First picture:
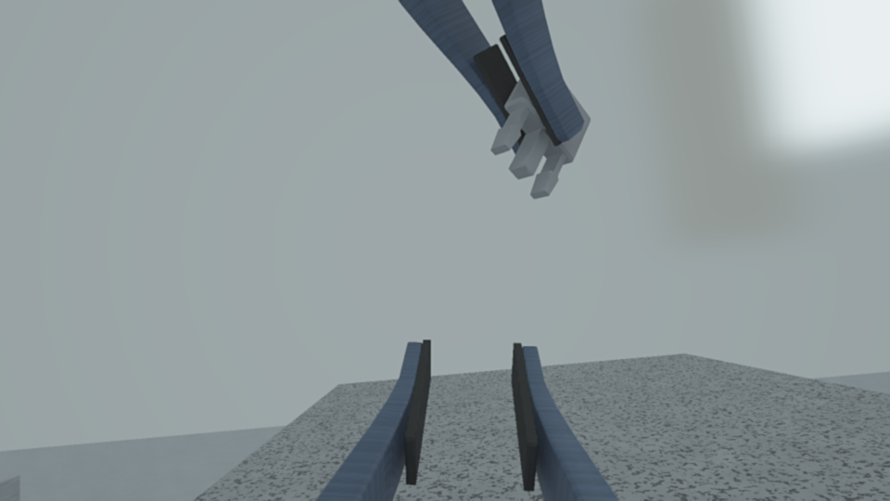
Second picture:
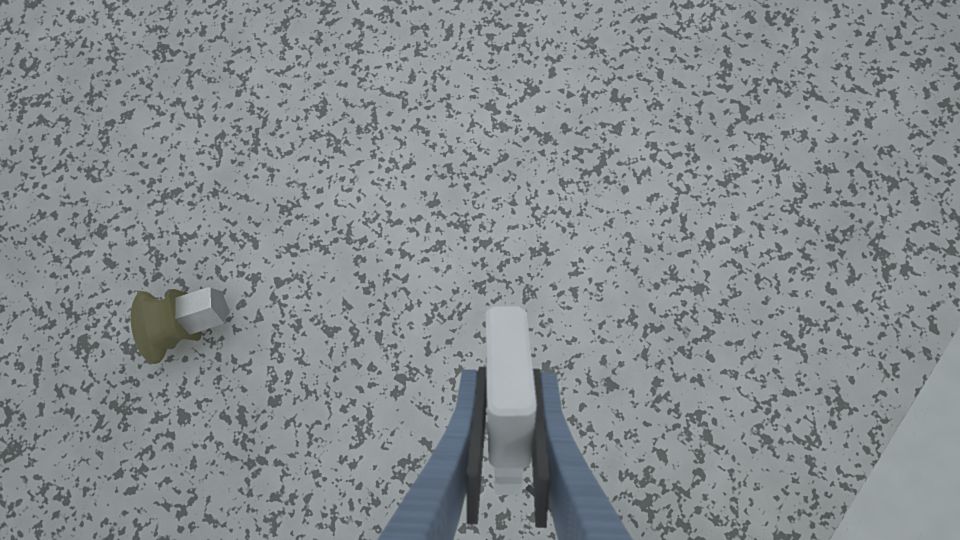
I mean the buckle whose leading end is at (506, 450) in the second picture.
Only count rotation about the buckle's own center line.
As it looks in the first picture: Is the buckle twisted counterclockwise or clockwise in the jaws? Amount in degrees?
clockwise, 4°

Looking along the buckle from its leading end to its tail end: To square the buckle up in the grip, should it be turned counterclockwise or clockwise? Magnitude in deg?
counterclockwise, 4°

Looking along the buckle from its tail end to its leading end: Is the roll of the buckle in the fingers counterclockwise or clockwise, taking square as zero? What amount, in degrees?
counterclockwise, 4°

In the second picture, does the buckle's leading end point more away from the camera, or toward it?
away
